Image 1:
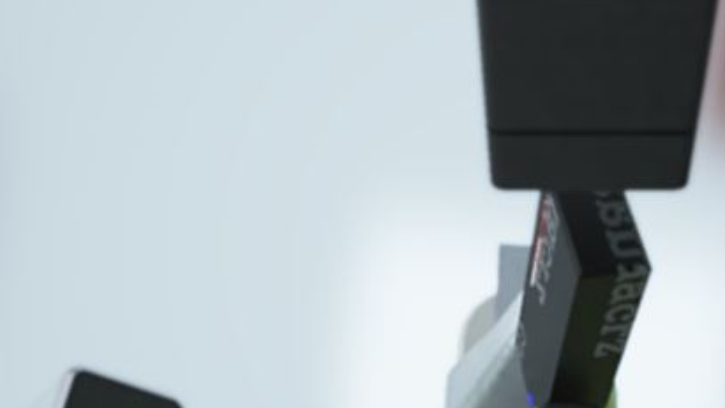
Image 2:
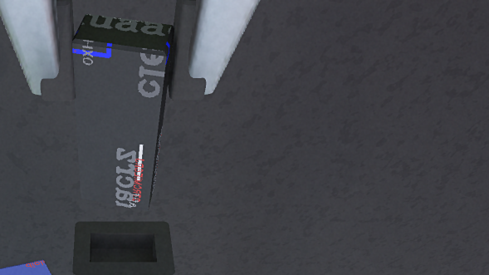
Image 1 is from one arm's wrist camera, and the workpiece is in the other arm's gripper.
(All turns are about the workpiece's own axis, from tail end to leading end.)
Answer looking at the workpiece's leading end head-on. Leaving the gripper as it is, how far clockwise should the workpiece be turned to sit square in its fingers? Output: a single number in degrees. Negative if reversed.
14.0
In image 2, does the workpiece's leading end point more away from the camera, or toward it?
away
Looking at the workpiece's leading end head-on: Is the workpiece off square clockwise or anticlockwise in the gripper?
anticlockwise
